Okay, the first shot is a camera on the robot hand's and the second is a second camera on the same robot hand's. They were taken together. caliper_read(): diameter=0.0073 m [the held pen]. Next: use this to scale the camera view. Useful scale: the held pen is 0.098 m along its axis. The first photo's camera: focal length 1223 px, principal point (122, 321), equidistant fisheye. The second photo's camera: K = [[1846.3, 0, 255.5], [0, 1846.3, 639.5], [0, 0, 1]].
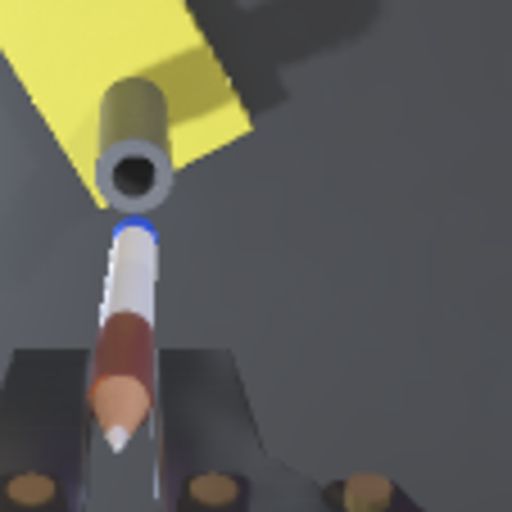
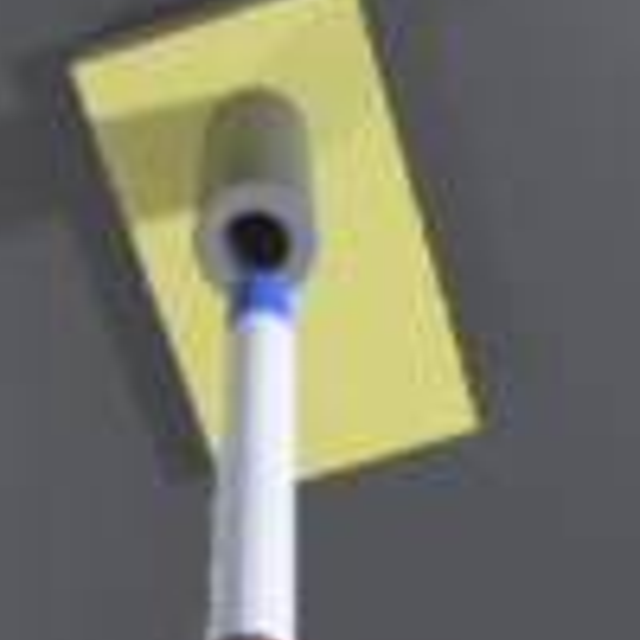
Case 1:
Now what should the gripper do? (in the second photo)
Tilt the held pen's back end 10° toward the viewer, pivoting on its leading end. Move the held pen 1 mm to the left and 2 mm away from the viewer. Then slide it straight in.
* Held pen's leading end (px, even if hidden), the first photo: (135, 234)
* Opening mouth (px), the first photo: (134, 176)
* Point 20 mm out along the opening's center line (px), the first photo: (135, 215)
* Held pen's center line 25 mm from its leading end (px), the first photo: (132, 269)
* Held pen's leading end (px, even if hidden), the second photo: (259, 296)
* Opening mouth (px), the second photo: (255, 245)
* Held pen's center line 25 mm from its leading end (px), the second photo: (256, 426)
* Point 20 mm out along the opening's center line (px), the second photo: (254, 303)
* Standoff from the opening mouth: 24 mm
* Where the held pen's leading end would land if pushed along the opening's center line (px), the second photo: (260, 227)
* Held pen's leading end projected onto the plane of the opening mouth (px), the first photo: (134, 187)
